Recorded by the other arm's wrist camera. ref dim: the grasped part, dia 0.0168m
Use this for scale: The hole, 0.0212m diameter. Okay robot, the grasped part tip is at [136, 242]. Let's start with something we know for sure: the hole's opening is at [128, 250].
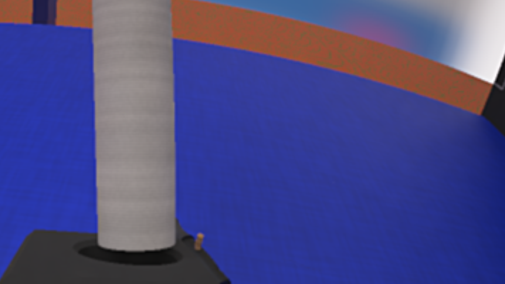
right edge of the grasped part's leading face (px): [174, 242]
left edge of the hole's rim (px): [78, 246]
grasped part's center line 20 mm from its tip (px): [135, 150]
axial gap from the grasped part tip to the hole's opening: 1.1 mm
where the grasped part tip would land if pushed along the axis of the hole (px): [136, 247]
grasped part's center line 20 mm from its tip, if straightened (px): [144, 150]
